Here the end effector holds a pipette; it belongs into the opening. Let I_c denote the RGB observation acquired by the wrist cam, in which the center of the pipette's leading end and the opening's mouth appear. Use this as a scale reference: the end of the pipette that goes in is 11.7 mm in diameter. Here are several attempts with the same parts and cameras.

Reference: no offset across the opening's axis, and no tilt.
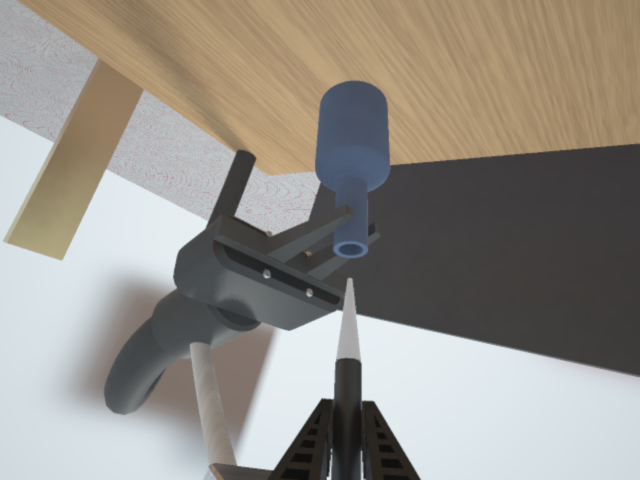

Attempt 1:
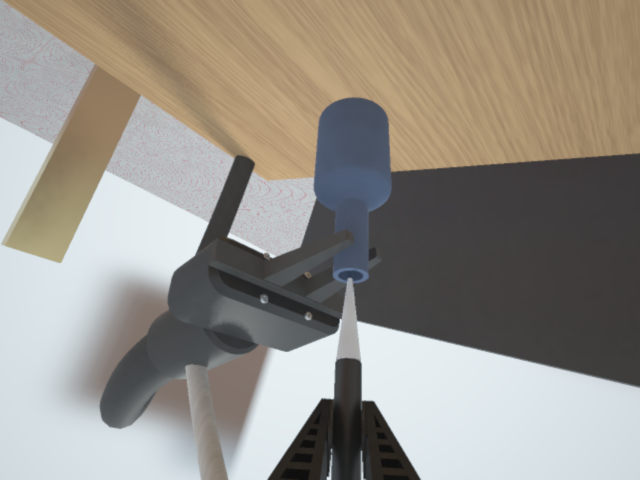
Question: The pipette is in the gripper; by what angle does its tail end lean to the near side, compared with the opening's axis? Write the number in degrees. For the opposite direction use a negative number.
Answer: 0.1

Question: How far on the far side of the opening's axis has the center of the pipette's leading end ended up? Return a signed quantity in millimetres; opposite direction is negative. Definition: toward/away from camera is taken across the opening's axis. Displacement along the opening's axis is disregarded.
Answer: -0.1

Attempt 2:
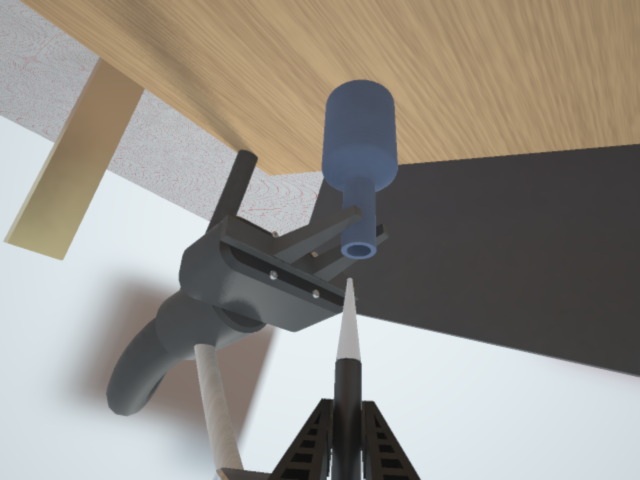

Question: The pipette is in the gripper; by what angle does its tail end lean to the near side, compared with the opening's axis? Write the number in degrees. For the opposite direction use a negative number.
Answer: 0.0

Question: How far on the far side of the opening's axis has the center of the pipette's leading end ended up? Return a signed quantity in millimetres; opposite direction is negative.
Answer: 1.7

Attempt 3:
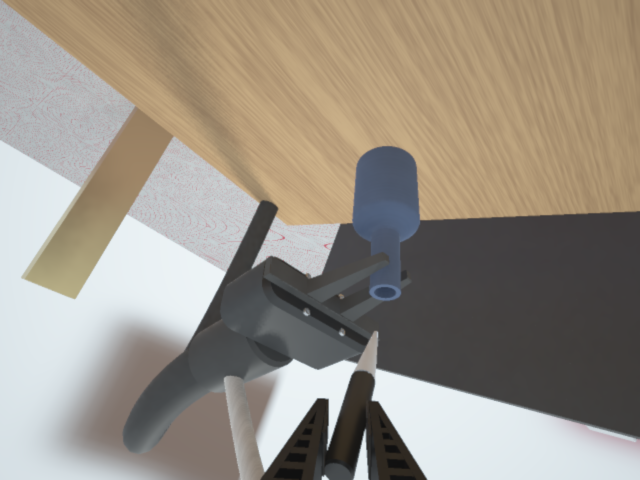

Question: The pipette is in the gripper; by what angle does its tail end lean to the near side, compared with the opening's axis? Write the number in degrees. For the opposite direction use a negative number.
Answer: 31.4

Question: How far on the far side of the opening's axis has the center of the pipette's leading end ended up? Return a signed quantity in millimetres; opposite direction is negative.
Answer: 7.7

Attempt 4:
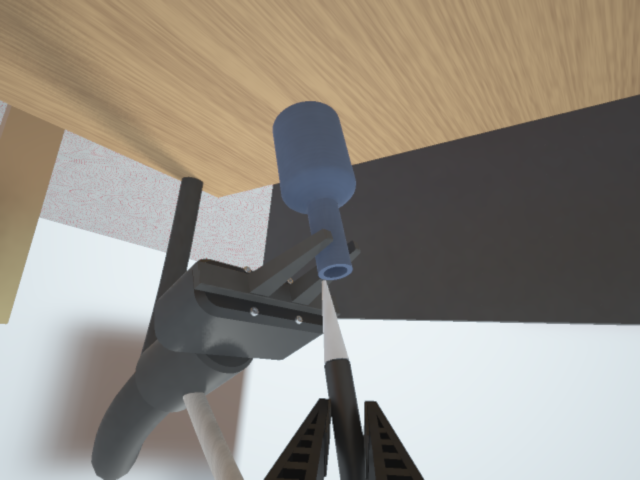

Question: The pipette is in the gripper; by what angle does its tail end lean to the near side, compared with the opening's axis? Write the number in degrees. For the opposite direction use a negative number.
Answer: 1.4

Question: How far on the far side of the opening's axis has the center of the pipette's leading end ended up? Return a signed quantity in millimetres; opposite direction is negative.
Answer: -3.6

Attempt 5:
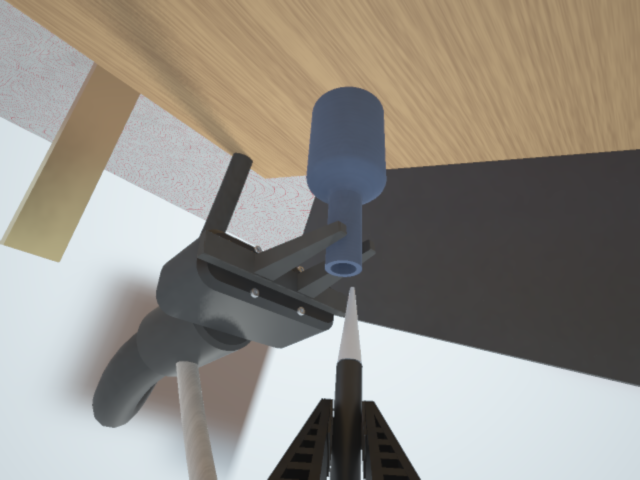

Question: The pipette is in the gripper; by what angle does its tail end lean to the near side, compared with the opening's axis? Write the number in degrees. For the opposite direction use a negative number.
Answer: 9.0

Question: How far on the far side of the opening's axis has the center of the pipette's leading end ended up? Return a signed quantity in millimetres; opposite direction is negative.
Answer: 17.8

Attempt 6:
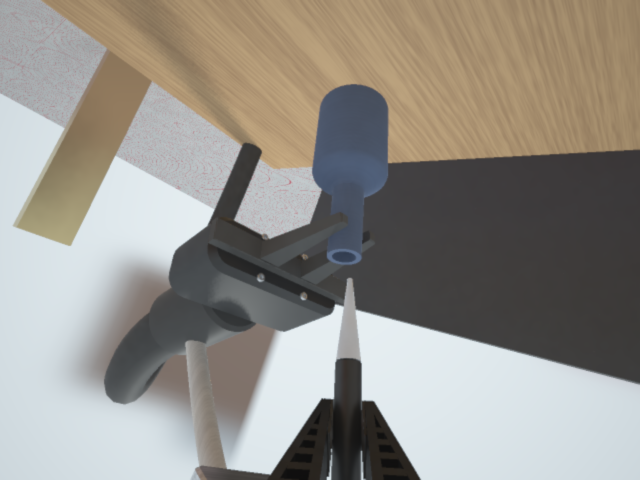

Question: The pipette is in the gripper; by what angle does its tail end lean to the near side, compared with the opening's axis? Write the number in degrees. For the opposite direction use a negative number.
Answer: 1.2

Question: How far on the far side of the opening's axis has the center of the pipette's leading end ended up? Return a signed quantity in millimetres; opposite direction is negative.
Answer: -1.8

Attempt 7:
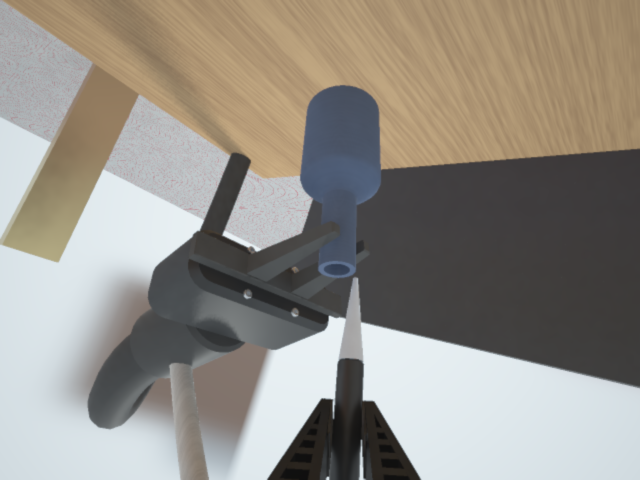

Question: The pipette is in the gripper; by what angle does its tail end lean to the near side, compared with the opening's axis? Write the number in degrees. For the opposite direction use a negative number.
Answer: -0.8

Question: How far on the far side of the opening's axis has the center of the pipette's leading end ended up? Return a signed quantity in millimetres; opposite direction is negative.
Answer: 9.1
